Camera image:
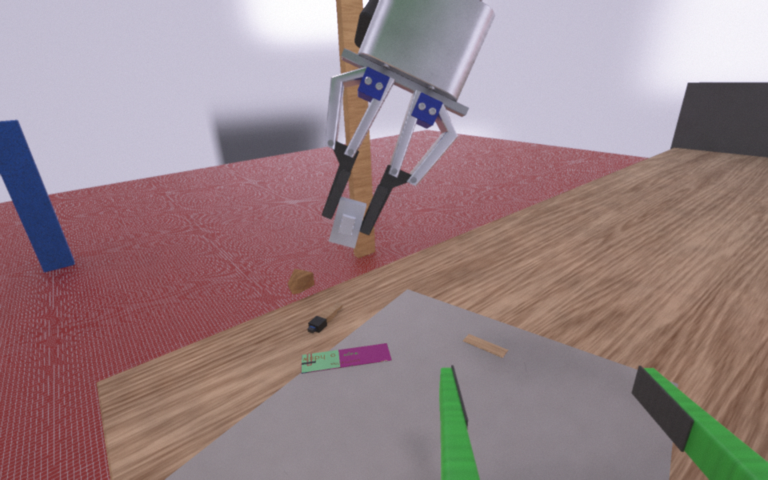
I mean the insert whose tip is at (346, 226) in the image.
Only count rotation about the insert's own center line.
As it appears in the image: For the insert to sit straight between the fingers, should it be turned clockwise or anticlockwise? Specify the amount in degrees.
clockwise, 8°
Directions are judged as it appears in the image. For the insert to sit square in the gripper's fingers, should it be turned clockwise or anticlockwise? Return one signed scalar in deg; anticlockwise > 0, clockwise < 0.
-8
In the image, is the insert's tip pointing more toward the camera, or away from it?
toward
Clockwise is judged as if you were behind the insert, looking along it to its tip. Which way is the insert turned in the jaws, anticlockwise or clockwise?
clockwise
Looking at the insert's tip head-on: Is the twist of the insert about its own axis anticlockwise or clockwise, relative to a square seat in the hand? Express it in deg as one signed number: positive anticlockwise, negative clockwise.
8
